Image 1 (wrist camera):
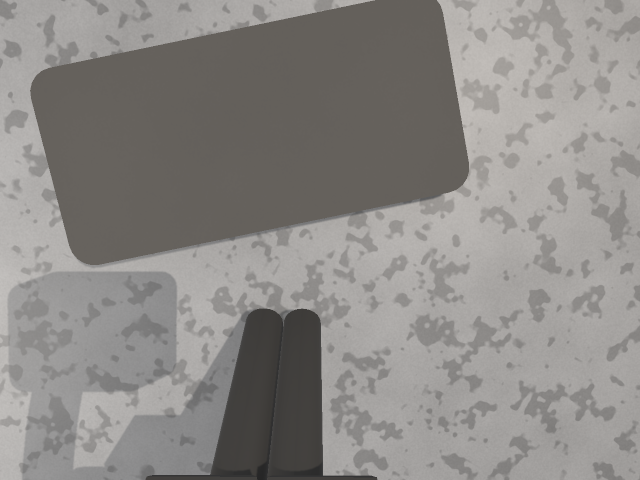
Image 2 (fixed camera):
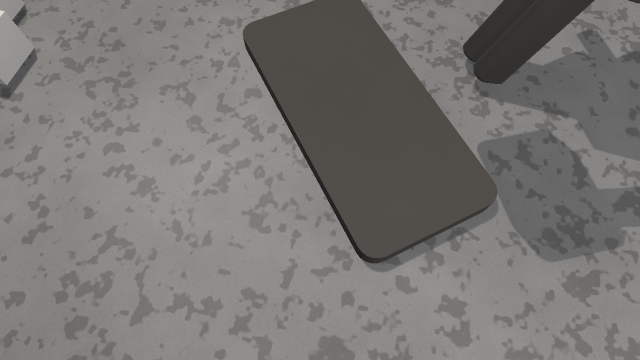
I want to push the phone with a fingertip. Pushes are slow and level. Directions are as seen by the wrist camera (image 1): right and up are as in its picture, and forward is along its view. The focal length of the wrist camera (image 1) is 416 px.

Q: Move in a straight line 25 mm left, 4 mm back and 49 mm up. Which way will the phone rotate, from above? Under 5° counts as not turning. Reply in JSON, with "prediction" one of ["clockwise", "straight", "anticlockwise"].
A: {"prediction": "clockwise"}
